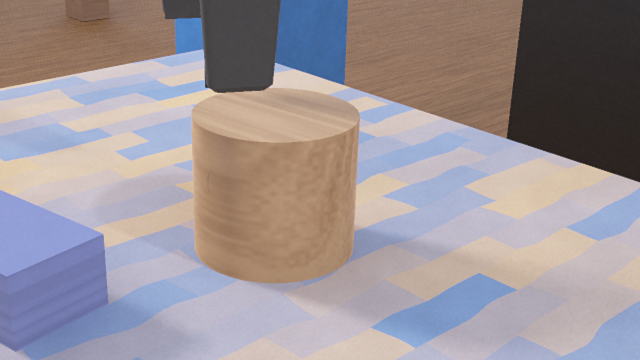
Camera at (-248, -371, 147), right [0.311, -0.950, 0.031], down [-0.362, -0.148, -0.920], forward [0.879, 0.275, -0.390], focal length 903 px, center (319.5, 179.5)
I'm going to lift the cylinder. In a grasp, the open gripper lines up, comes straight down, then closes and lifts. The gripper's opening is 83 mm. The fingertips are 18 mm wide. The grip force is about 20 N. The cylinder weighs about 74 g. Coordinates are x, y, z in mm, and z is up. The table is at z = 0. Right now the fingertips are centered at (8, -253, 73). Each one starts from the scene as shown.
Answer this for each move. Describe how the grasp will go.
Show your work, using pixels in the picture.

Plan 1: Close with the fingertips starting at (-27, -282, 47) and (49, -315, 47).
Open fingertips: (254, 176) and (423, 112)
Their height above the table: 47 mm
Way in: clear.
The fingers overlap it by 2 mm from their tips.
They only catch its edge, so the first finger pushes it aside.
Answer: A finger catches its edge, and pushes it aside.

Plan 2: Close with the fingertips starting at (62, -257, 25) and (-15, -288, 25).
Open fingertips: (279, 137) and (286, 232)
Their height above the table: 25 mm
Way in: clear.
The fingers overlap it by 24 mm from their tips.
Width at the pads: 55 mm
Once gripped, the pads press on it head-on.
Weight: about 74 g
Center of mass: (275, 180), 3 mm horizontally from the middle of where it's gripped
The pads can hold that.
Answer: It's held firmly, and lifts cleanly.

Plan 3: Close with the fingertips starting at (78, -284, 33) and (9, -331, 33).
Open fingertips: (357, 114) and (442, 199)
Their height above the table: 33 mm
Way in: clear.
Between the pads: nothing. They close 5 mm to the side of it.
Answer: The fingers miss it, and close on air.

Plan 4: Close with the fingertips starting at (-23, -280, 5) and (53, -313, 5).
Open fingertips: (250, 298) and (410, 216)
Their height above the table: 5 mm
Way in: clear.
The fingers overlap it by 45 mm from their tips.
They meet a corner or a slope.
That's too steep for friction to hold.
Answer: It slips out as the fingers close.

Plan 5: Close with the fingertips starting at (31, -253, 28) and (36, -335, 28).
Open fingertips: (237, 156) and (469, 185)
Their height above the table: 28 mm
Way in: a finger hits the cylinder at (227, 106).
Answer: A finger hits the cylinder on the way in.

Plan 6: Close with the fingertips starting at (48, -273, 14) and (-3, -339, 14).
Open fingertips: (306, 183) and (453, 277)
Their height above the table: 14 mm
Way in: a finger hits the cylinder at (313, 91).
Answer: A finger hits the cylinder on the way in.
